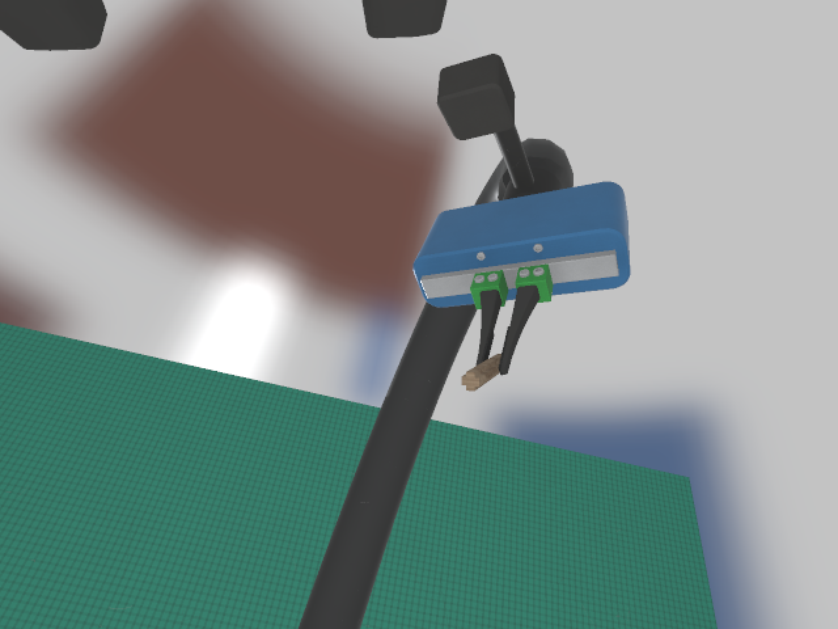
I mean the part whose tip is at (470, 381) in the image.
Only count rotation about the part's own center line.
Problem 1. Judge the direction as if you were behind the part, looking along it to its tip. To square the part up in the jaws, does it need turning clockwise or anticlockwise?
clockwise
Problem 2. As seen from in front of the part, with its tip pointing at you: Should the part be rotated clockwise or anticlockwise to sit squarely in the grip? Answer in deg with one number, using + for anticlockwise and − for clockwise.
8
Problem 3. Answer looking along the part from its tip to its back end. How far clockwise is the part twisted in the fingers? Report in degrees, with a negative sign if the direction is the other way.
8
